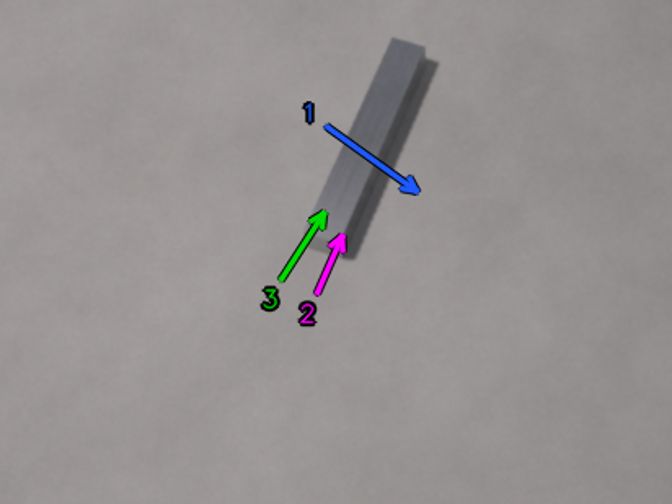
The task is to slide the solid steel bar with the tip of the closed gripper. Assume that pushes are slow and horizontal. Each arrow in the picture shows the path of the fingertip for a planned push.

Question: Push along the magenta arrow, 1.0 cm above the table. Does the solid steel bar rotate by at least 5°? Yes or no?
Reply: No
